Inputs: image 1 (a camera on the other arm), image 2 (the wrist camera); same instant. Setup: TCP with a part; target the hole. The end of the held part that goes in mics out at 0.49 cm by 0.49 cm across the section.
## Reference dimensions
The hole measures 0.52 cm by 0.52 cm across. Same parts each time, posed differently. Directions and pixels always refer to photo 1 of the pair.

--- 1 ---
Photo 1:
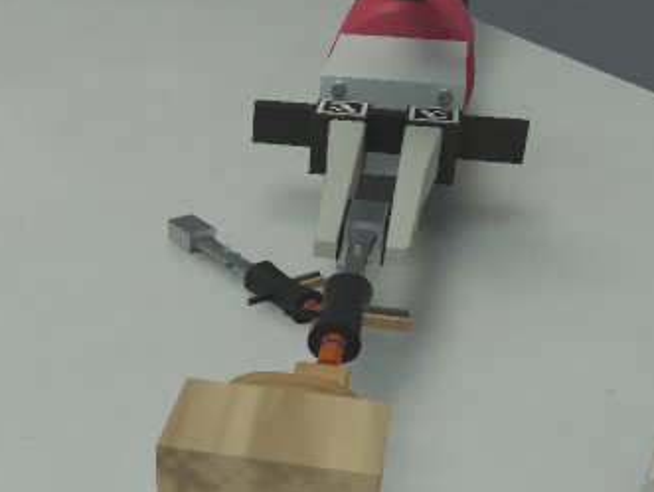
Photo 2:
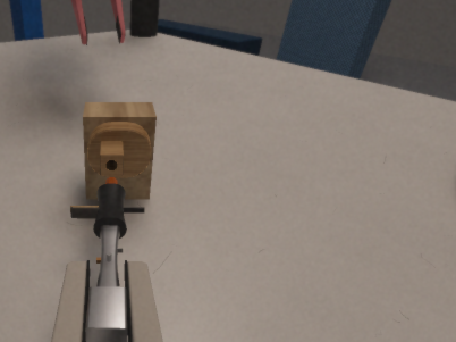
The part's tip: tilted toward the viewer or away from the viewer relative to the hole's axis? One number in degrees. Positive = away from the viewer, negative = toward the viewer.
2
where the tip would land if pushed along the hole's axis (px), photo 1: (320, 395)

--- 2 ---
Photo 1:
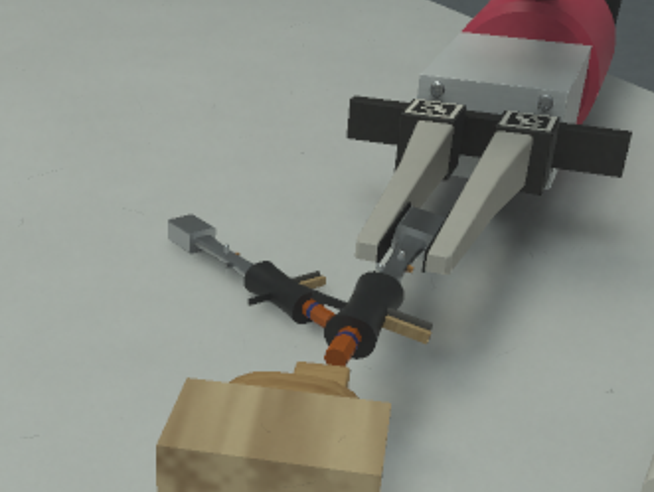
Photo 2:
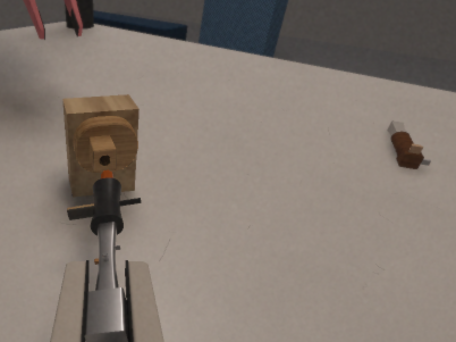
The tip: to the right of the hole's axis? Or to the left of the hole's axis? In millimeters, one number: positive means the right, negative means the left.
1
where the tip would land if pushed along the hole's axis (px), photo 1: (328, 388)
